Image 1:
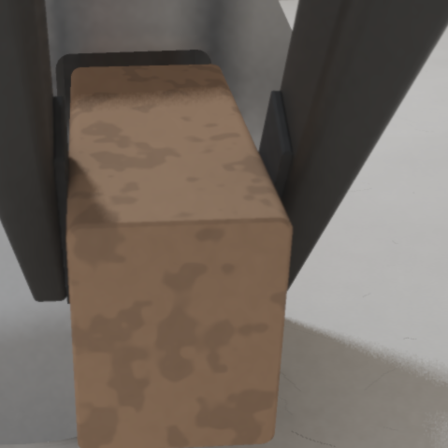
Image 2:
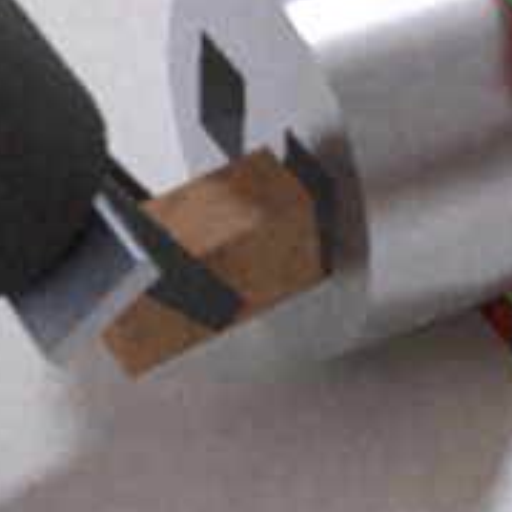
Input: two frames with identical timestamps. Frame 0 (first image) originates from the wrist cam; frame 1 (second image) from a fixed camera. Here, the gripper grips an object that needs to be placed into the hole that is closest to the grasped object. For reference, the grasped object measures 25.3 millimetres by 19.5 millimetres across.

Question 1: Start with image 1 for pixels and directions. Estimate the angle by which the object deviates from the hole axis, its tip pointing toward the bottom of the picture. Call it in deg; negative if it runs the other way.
-9
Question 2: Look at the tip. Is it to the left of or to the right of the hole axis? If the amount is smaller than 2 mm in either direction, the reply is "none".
none
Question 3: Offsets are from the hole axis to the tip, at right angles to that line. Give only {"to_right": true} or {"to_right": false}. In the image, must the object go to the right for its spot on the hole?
{"to_right": false}
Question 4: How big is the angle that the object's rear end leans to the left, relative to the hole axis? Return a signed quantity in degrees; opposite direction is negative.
-1
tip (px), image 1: [146, 156]
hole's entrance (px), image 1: [136, 149]
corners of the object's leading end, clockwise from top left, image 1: [70, 66], [221, 63], [215, 236], [78, 240]
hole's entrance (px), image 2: [308, 204]
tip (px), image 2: [295, 213]
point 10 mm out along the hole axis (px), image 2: [265, 219]
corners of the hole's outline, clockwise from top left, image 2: [285, 124], [337, 183], [330, 284], [280, 223]
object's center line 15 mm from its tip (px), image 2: [231, 245]
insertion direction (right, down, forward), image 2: [0.85, -0.26, 0.46]
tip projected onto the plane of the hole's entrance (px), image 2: [311, 208]
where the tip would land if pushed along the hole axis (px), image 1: [145, 149]
